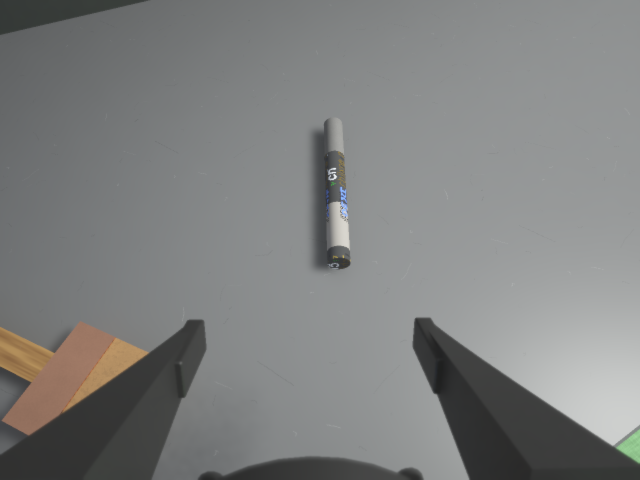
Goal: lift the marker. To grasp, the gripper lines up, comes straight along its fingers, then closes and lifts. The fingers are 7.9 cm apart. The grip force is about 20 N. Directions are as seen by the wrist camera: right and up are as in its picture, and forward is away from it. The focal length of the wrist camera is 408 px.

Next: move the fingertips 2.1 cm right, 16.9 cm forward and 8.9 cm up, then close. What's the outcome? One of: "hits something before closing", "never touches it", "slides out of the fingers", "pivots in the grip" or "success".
success
